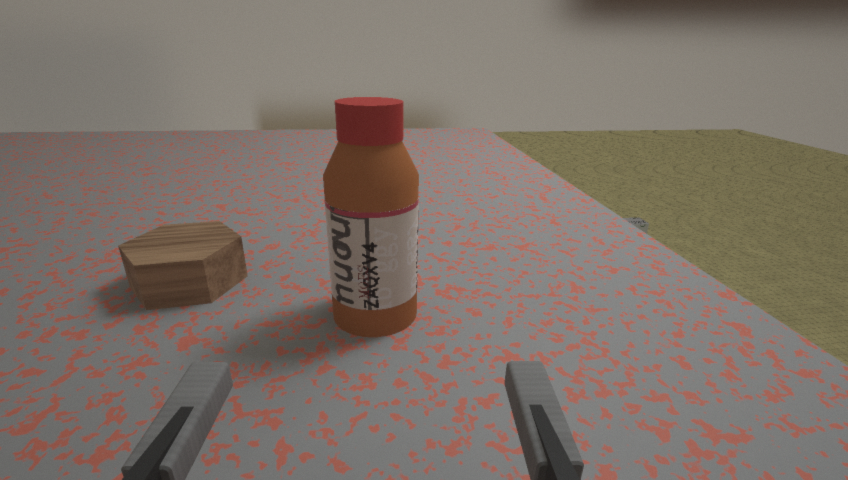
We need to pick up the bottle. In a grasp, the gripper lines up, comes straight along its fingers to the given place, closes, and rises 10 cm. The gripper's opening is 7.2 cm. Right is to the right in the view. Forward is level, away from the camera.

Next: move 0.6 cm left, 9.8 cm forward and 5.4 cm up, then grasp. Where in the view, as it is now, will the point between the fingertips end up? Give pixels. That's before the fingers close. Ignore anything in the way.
(376, 107)

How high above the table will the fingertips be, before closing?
10.0 cm

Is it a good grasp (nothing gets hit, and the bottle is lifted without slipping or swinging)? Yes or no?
Yes

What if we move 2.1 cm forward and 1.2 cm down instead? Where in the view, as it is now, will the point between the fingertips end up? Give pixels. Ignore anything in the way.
(378, 360)

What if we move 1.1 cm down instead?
(371, 404)

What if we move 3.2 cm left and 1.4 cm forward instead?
(266, 338)

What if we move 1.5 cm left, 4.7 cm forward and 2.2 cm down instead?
(345, 334)
